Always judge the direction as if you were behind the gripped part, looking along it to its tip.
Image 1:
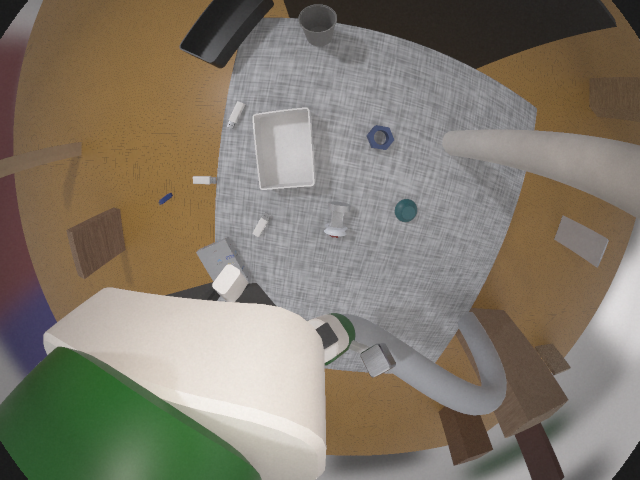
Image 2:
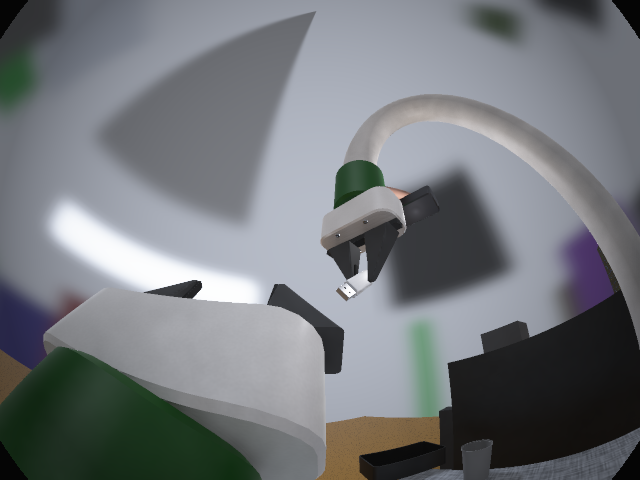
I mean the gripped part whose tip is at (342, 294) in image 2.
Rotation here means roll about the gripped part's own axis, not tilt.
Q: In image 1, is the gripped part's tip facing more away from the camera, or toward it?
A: away

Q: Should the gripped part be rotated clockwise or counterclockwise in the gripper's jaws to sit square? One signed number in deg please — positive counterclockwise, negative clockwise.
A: 28
